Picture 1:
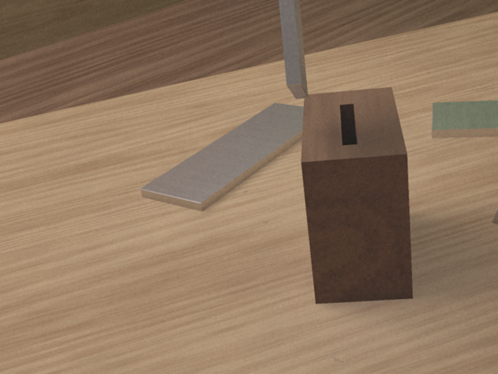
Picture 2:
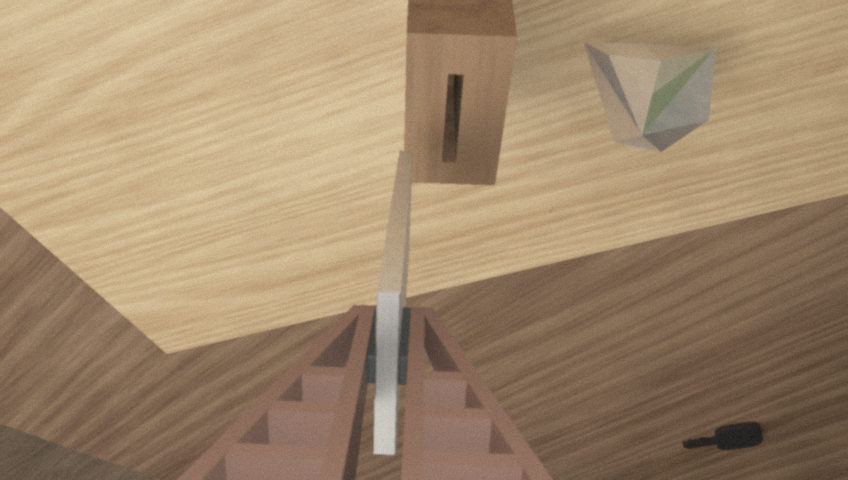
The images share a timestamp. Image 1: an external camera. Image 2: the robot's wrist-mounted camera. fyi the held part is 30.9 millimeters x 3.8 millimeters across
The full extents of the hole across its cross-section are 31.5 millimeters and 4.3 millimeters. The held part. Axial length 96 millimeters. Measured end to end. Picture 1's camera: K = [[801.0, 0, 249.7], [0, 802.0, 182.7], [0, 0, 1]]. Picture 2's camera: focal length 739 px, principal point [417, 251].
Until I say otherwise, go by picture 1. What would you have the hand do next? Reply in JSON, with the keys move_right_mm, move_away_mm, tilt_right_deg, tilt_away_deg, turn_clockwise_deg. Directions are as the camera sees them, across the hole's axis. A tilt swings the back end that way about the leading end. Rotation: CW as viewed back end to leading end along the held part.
{"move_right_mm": 13.3, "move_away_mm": 16.3, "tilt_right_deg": 0, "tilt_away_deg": -27, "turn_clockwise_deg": 0}
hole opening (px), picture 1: [348, 123]
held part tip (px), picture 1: [298, 92]
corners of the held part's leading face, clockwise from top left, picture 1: [286, 86], [301, 84], [308, 97], [295, 99]
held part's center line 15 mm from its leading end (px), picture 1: [293, 37]
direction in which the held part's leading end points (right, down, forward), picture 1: [0.09, 1.00, -0.01]
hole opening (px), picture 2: [452, 120]
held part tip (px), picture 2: [404, 203]
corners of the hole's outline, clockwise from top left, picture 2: [447, 73], [464, 74], [455, 162], [441, 162]
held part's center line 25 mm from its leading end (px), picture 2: [401, 232]
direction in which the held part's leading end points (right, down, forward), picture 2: [0.01, -0.36, 0.93]
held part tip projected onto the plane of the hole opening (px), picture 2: [405, 163]
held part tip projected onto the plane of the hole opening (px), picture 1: [304, 149]
